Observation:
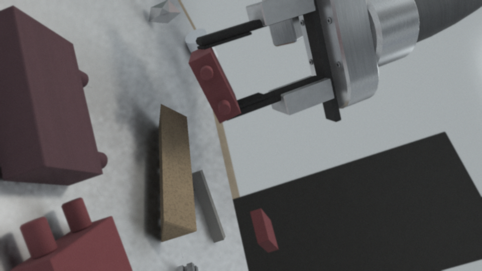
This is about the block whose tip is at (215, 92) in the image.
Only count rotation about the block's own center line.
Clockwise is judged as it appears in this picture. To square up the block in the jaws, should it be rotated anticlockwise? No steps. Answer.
no
